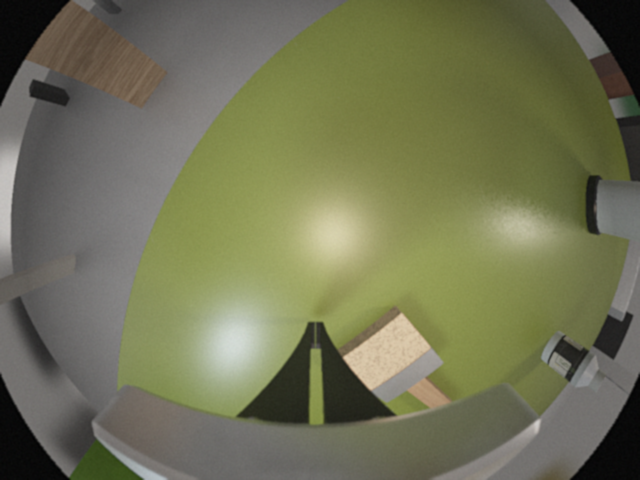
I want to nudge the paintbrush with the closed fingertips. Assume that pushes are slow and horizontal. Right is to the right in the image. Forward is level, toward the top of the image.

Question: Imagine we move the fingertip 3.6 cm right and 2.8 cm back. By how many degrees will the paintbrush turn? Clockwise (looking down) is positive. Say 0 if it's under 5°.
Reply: 0
